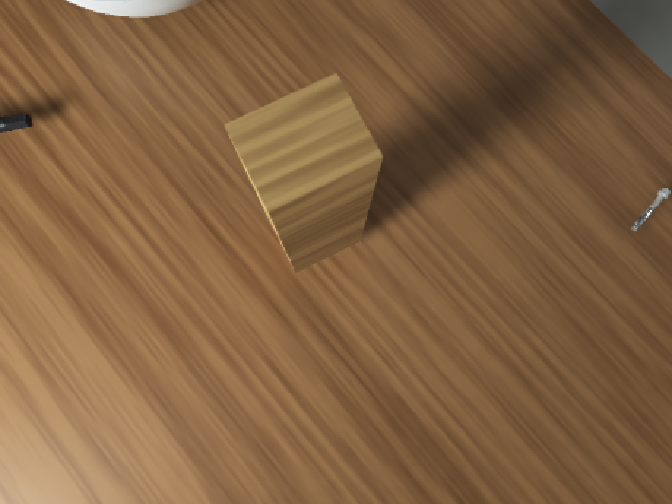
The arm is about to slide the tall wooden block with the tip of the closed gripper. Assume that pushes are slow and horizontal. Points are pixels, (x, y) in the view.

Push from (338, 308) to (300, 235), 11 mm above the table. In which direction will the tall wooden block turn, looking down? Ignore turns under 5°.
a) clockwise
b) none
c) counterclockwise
a
